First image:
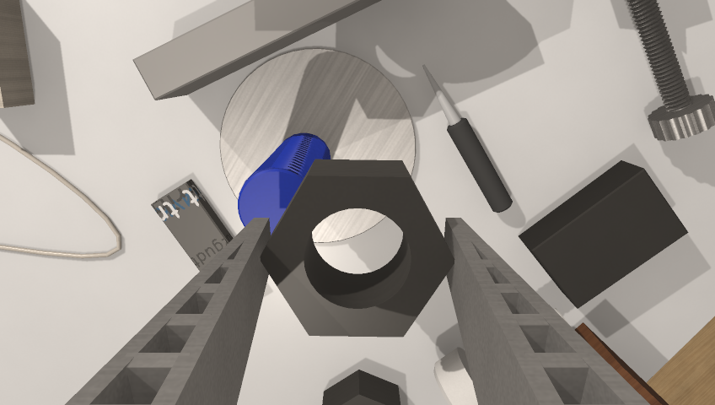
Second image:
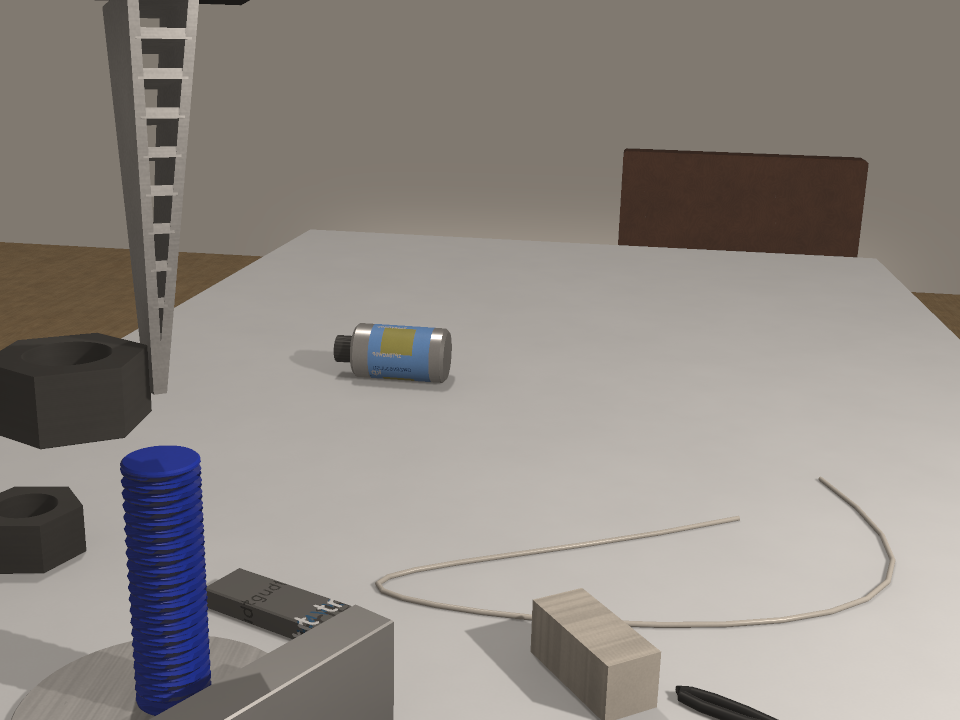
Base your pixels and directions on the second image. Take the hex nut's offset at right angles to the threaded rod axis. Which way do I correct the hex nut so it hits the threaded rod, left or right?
right
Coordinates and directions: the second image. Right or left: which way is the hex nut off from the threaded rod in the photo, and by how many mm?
Left, 23.6 mm
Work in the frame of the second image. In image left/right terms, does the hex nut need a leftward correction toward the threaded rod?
No
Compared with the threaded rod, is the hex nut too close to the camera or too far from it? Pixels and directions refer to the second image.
Too close
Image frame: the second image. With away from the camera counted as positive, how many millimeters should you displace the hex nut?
1.7 mm
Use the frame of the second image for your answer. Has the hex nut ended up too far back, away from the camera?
No
